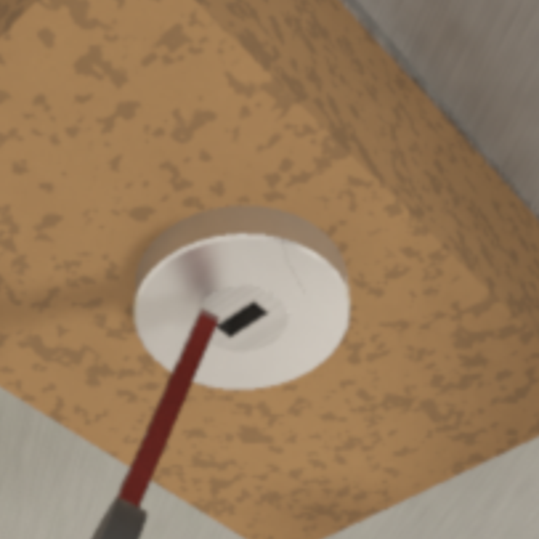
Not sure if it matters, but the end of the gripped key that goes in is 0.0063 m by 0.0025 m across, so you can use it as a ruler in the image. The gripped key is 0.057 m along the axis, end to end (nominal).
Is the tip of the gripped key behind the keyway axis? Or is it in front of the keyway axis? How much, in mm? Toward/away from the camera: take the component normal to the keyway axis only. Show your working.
Tip at (207, 316), keyway at (241, 319)
Gap along the axis ≈ 2.1 mm
Pushed straight in, it lands at (207, 305)
Its miss has a component of 14.5 px toward the viewer
Scale that way ≈ 5.41 px/mm
Offset = 14.5 / 5.41 = 2.7 mm
=> 2.7 mm in front
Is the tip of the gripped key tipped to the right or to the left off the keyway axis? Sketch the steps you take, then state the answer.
Tip at (207, 316)
30 mm back along its center line: (129, 495)
If it were straight, that would be at (208, 506)
The difference has a component of 78.4 px to the left
At about 8.88 px/mm, that's 78.4 / 8.88 = 8.8 mm
Its rear end leans asin(8.8 / 30) = 17° that way, so its tip points to the right
=> right
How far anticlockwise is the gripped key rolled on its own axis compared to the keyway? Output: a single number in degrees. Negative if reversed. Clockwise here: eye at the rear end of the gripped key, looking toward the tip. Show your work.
Across its tip, its midline runs from (199, 312) to (216, 321)
Matched to the keyway, that would run from (201, 310) to (214, 323)
So it's rolled about 26° anticlockwise
=> +26
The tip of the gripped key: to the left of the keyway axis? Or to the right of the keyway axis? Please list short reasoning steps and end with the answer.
Tip at (207, 316), keyway at (241, 319)
Gap along the axis ≈ 2.1 mm
Pushed straight in, it lands at (207, 305)
Its miss has a component of 33.8 px to the left
Scale that way ≈ 7.58 px/mm
Offset = 33.8 / 7.58 = 4.5 mm
=> left
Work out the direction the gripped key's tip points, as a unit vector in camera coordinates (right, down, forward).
[0.31, -0.72, 0.62]
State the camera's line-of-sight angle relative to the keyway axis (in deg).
45
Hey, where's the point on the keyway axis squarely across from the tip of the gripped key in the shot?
(242, 330)
